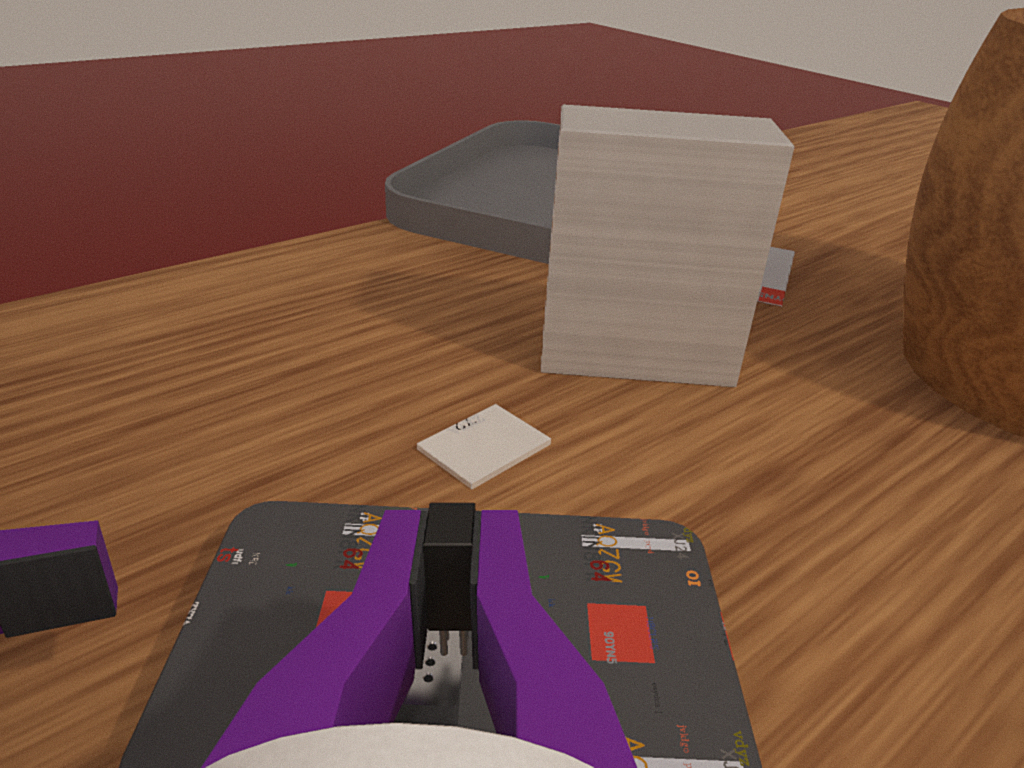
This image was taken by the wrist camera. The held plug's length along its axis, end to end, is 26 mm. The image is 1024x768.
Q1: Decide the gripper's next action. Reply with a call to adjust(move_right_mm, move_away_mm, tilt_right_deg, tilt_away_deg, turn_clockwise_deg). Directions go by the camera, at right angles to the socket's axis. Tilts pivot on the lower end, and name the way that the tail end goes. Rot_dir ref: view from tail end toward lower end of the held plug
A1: adjust(-6.3, 0.5, 2, -6, 1)
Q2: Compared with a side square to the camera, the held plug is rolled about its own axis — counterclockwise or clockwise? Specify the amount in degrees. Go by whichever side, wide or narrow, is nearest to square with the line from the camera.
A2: 6° clockwise
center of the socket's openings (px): (421, 661)
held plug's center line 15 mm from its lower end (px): (452, 574)
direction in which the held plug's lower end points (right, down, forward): [0.00, 0.89, 0.46]
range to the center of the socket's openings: 15.7 cm
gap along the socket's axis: 7 mm
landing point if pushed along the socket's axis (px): (454, 662)
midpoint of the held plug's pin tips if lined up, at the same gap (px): (420, 637)
